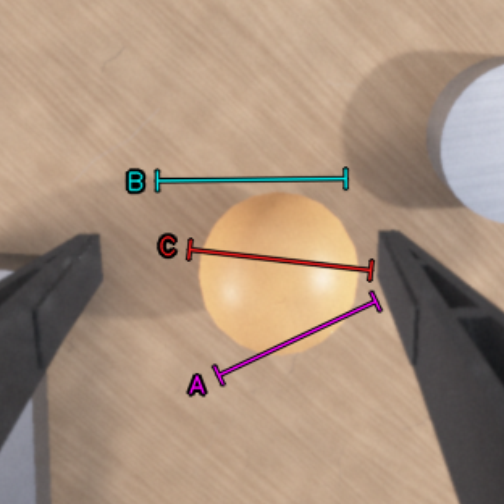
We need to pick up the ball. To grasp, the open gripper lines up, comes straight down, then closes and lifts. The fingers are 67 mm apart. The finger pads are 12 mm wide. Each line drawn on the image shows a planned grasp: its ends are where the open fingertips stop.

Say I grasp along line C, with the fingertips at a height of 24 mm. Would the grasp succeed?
Yes.
